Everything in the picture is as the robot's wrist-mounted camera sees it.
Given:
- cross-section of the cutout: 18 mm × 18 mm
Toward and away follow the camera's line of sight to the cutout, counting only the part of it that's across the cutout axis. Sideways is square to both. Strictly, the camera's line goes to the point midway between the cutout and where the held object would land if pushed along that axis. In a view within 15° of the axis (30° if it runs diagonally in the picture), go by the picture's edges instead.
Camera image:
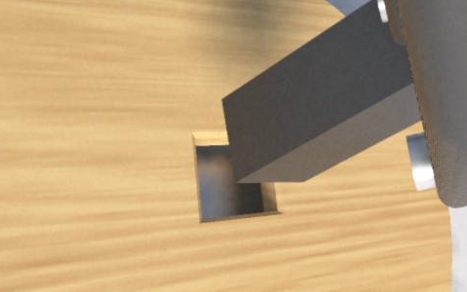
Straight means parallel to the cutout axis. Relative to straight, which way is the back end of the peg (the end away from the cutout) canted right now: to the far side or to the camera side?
Far side
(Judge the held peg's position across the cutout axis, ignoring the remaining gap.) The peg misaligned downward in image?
No
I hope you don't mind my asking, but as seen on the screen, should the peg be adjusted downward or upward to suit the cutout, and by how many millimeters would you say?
Downward, 3.2 mm
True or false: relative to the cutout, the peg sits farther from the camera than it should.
False
